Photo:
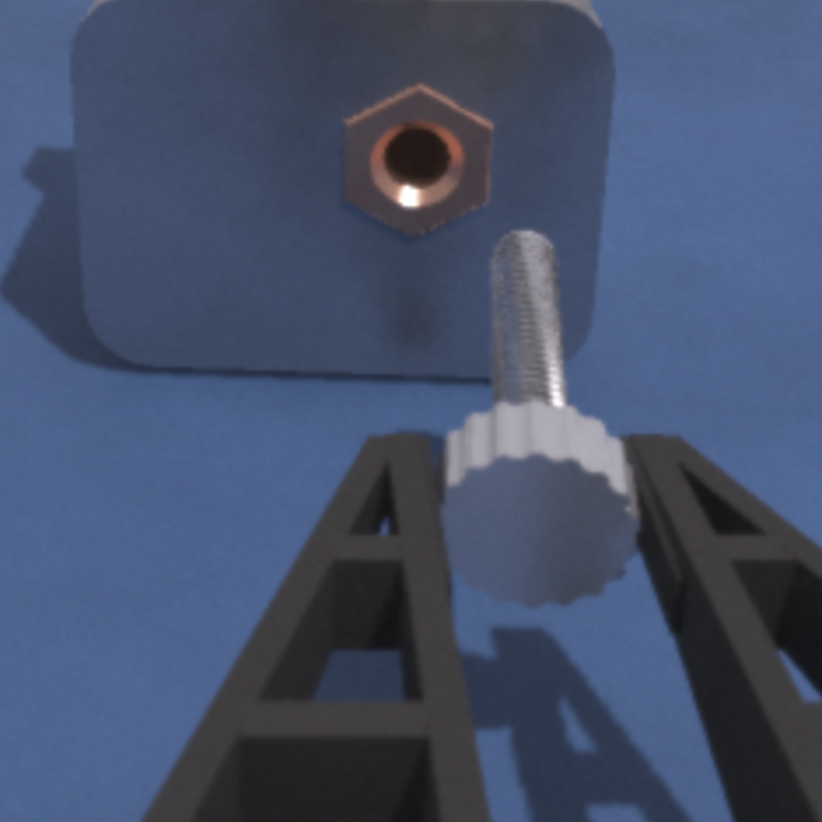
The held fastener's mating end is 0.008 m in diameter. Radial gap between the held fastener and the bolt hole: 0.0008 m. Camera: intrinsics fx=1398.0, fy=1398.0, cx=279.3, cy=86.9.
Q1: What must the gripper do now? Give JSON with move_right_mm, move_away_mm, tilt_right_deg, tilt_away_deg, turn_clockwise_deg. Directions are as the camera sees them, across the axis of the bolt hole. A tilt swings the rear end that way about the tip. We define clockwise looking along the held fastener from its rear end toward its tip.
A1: {"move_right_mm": -12.1, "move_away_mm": -2.3, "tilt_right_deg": 5, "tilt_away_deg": -4, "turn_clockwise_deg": 0}
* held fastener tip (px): (524, 256)
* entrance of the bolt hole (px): (417, 163)
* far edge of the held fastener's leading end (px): (527, 282)
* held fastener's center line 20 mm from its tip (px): (527, 355)
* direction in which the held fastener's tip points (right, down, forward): [0.13, -0.44, 0.89]
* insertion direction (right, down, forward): [0.06, -0.36, 0.93]
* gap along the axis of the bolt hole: 2.7 cm
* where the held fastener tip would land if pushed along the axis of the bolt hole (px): (504, 166)
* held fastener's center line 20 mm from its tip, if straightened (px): (542, 342)
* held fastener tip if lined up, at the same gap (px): (423, 252)
